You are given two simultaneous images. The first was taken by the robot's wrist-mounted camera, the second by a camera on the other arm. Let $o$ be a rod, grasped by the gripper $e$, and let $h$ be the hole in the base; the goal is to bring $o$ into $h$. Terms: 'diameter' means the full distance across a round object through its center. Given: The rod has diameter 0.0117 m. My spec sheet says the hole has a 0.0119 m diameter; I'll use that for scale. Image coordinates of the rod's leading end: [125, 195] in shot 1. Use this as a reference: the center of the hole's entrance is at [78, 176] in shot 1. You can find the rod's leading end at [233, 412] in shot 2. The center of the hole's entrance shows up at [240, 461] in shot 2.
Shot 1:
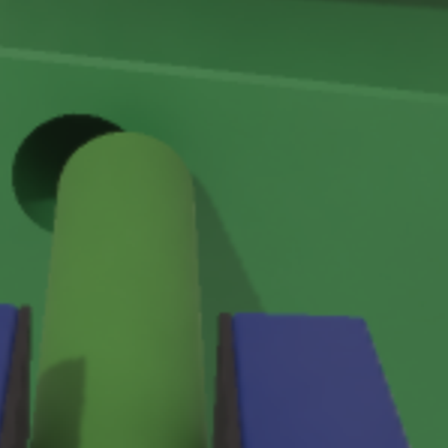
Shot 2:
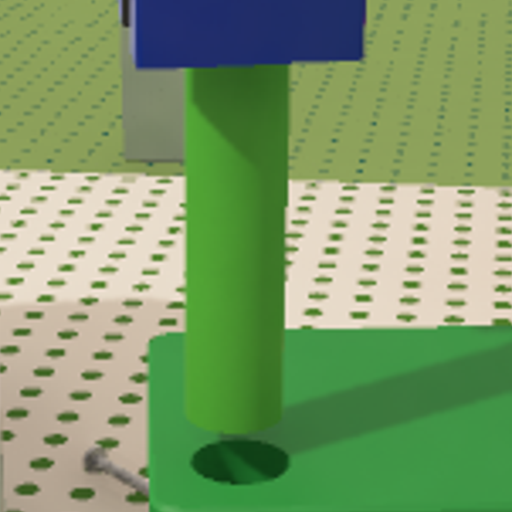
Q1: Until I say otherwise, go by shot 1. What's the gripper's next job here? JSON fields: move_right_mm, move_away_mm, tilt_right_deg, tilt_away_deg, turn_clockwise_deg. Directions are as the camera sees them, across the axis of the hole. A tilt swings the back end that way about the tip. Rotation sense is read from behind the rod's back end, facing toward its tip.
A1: {"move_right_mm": -4.2, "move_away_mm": 0.4, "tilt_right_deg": 0, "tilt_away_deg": -1, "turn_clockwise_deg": 0}
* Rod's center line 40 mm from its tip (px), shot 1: [119, 434]
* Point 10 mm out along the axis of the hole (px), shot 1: [74, 222]
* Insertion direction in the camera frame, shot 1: [0.02, -0.30, 0.95]
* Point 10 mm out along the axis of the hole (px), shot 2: [240, 385]
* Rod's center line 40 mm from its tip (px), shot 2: [237, 87]
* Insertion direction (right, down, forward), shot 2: [0.03, 0.92, 0.39]
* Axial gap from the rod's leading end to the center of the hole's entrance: 4.5 mm
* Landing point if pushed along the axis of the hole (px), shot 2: [233, 446]
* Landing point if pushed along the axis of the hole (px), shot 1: [126, 175]
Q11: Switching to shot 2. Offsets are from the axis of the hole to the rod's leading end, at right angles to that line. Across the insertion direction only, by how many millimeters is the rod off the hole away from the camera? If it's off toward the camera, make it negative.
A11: +4.1 mm
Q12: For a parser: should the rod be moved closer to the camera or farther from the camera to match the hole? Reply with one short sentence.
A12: It should be moved closer to the camera.
